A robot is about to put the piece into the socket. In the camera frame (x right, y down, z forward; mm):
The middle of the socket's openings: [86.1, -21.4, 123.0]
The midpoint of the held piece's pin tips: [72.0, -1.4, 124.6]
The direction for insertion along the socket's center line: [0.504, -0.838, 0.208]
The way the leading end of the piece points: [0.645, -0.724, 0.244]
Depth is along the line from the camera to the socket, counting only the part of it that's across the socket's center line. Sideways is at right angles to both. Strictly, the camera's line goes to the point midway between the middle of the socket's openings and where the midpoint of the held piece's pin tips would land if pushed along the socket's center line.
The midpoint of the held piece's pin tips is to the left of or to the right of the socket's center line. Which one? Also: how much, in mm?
5 mm left

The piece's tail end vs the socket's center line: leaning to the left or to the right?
Left

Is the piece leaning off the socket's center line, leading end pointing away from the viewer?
Yes

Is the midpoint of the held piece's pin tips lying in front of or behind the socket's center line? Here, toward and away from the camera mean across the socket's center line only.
Behind
